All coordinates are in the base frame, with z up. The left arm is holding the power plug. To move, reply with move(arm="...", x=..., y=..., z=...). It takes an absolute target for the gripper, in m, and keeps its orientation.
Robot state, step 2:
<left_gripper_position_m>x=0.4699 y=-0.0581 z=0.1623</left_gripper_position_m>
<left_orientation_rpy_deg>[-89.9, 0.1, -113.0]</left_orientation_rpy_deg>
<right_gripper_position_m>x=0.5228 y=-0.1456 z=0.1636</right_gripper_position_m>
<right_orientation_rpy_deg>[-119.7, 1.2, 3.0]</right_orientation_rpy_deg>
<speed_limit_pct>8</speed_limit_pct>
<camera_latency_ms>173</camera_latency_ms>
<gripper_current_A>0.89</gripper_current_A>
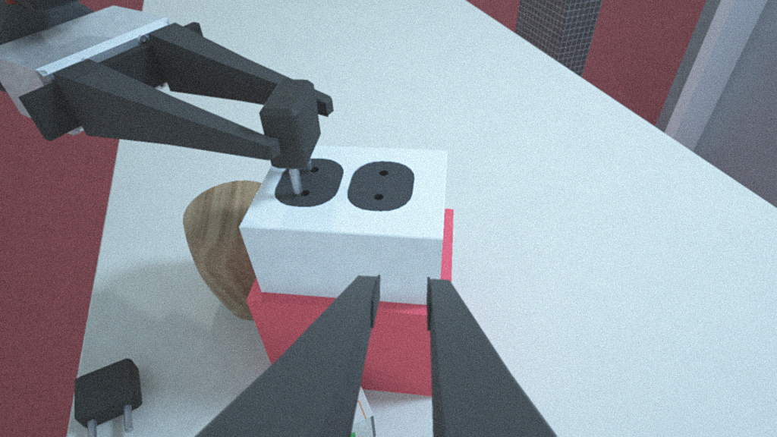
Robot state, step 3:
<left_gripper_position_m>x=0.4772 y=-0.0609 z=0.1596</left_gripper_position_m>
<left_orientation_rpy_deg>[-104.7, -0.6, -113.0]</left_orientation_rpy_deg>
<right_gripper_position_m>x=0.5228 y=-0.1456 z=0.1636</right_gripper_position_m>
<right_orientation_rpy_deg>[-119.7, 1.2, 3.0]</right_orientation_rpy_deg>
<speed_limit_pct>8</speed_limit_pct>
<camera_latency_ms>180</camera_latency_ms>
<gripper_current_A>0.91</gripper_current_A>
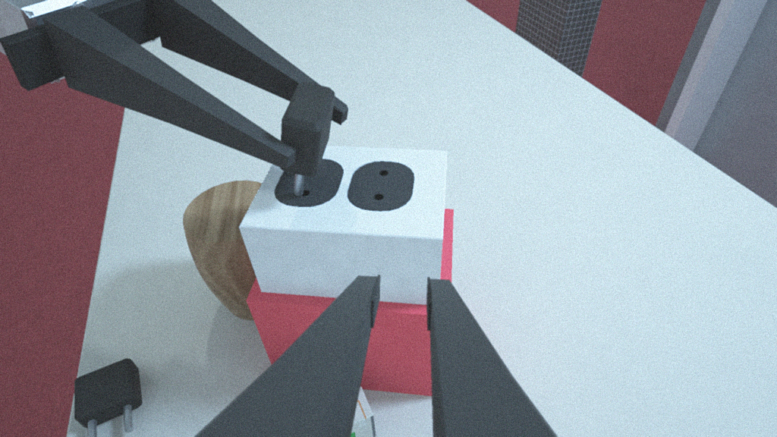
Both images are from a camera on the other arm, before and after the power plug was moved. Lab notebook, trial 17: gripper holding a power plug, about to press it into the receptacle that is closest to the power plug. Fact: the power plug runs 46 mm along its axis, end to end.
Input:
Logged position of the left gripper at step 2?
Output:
x=0.4699 y=-0.0581 z=0.1623
